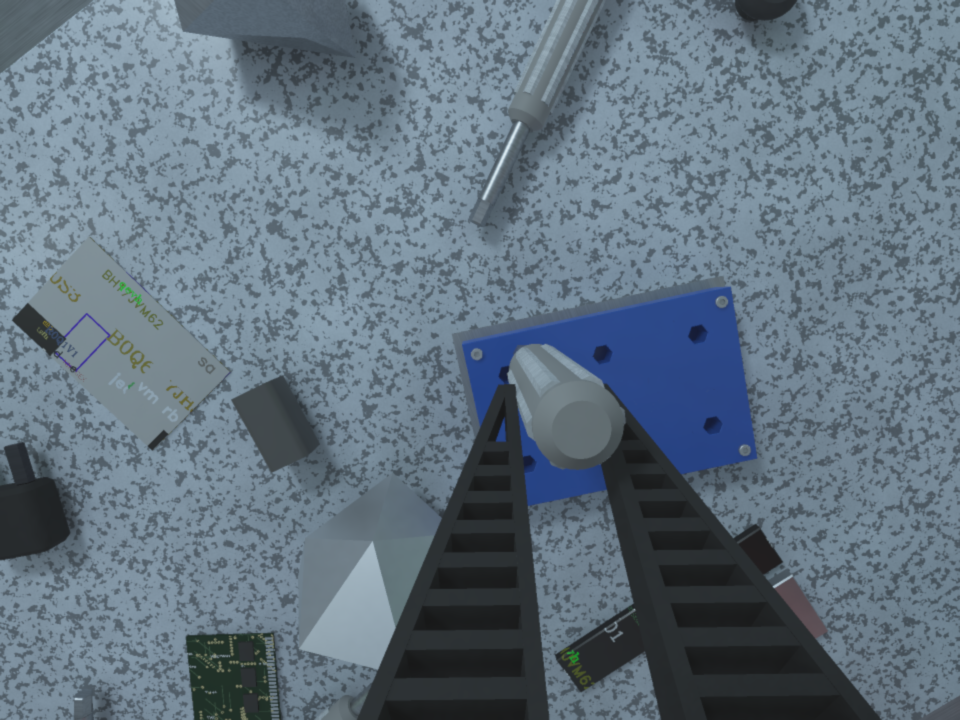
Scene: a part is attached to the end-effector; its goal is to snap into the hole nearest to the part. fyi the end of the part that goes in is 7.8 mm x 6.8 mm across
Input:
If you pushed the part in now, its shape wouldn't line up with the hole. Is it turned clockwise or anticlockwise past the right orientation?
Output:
It's turned clockwise past it.

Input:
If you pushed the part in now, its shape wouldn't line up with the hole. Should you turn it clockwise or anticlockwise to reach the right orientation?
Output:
Turn it anticlockwise.

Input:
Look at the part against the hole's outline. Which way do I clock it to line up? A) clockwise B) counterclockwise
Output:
B

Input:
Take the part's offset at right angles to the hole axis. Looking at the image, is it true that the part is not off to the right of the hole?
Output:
No

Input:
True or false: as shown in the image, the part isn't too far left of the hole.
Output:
True

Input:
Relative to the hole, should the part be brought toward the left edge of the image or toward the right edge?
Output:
It should be brought toward the left edge.

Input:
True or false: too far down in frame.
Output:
False

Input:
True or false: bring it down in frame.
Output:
True

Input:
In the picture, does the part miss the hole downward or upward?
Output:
It misses upward in the picture.
